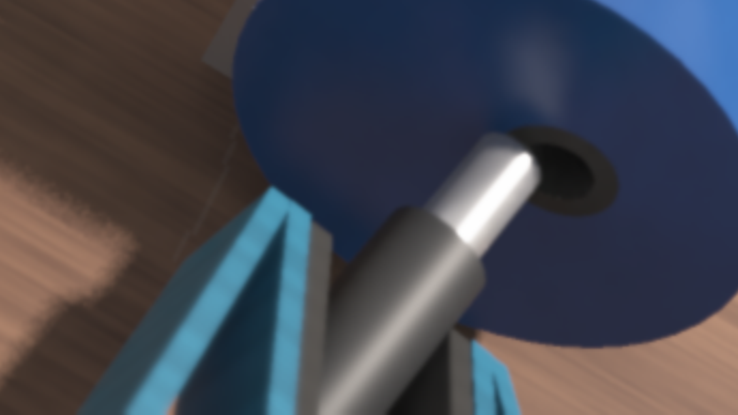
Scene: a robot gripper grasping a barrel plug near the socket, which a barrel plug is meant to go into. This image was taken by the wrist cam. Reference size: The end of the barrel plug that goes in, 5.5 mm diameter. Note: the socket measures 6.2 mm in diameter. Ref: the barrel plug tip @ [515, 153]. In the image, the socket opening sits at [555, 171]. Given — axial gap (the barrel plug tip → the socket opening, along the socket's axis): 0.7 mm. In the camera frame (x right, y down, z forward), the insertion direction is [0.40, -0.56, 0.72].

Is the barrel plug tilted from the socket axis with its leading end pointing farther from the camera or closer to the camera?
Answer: closer
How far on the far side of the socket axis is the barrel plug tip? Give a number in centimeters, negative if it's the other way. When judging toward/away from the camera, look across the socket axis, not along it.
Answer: -0.1
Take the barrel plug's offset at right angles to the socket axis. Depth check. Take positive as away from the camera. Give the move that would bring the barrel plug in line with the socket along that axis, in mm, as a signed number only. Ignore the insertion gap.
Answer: +1
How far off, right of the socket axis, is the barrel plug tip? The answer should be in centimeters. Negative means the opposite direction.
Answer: -0.3
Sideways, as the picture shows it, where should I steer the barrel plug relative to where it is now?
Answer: Further right
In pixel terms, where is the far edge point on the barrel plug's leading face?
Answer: [511, 166]
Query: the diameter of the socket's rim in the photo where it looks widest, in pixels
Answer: 81 px
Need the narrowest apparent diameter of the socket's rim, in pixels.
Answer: 50 px
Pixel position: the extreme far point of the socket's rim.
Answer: [546, 194]
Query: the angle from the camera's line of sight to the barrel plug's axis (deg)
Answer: 58°
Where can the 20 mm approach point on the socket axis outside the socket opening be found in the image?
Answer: [478, 379]
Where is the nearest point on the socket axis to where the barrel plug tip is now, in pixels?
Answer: [553, 177]
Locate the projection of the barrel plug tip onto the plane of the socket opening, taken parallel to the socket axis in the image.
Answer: [518, 147]
